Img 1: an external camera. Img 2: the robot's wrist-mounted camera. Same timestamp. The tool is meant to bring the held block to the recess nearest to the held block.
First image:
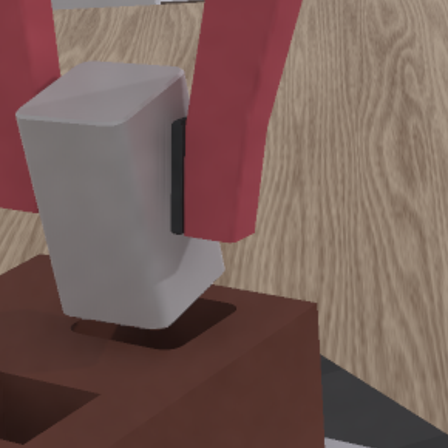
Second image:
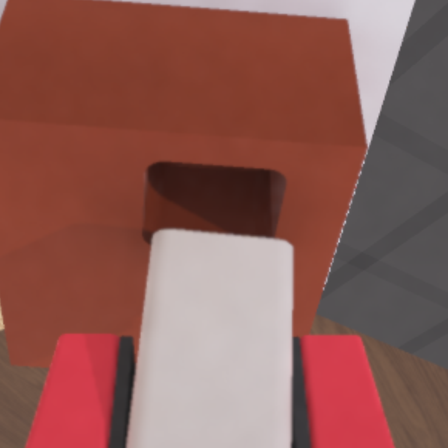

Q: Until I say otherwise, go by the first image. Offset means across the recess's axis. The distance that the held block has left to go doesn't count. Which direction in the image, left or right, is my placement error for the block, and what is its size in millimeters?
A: Left, 1.3 mm

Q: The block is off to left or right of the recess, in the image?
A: Left

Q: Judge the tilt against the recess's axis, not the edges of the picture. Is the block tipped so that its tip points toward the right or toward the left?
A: Its tip points toward the right.

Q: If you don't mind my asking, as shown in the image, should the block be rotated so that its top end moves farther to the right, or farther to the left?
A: Its top end should move 7° farther to the right.

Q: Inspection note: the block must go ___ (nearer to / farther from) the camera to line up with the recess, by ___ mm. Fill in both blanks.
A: Farther from, 5.0 mm

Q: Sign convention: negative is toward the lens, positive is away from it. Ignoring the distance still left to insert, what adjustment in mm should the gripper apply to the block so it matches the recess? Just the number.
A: 5.0

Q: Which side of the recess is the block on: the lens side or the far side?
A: the lens side

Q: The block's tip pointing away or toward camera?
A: away

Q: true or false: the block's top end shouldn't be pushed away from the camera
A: false

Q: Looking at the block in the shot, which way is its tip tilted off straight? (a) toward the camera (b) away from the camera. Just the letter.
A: b

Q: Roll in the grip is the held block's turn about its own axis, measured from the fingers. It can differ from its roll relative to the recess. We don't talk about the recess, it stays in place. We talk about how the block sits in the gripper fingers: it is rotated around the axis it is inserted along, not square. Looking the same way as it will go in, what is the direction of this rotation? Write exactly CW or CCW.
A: CW

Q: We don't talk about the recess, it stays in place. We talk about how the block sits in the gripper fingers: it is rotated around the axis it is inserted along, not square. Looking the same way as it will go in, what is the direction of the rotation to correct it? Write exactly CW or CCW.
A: CCW

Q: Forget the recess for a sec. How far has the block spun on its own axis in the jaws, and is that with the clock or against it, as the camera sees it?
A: 4 degrees with the clock
